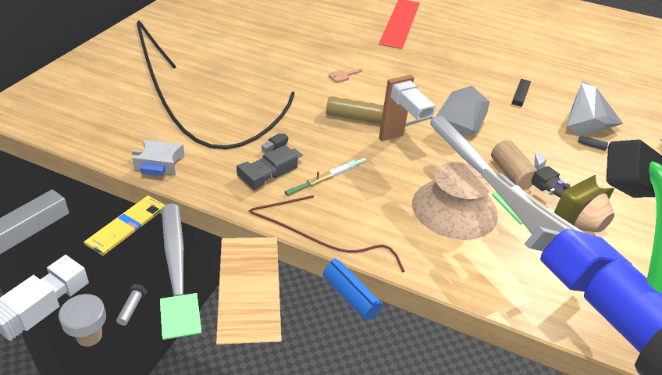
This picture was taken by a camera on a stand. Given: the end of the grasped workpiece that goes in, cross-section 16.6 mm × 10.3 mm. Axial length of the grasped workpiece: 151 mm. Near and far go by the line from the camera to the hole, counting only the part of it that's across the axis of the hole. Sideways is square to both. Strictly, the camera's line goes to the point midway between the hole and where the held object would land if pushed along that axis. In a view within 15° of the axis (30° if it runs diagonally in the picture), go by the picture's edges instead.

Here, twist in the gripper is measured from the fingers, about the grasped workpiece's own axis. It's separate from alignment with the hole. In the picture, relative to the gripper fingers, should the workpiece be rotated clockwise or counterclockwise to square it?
It should be rotated clockwise.
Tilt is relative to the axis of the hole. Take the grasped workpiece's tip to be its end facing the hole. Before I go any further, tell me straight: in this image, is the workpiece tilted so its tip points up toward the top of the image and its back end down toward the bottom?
Yes
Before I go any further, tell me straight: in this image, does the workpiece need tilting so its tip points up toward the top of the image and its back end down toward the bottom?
No
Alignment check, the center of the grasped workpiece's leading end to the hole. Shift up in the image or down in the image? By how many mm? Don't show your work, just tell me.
Down, 1.4 mm
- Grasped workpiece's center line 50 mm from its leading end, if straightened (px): [464, 146]
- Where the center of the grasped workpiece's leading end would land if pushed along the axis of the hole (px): [426, 111]
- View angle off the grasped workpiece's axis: 54°
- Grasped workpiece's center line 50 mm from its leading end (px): [464, 148]
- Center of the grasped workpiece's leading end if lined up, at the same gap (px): [434, 120]
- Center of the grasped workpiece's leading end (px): [434, 119]
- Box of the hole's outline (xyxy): [419, 107, 433, 118]
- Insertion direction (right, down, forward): [-0.46, -0.61, 0.64]
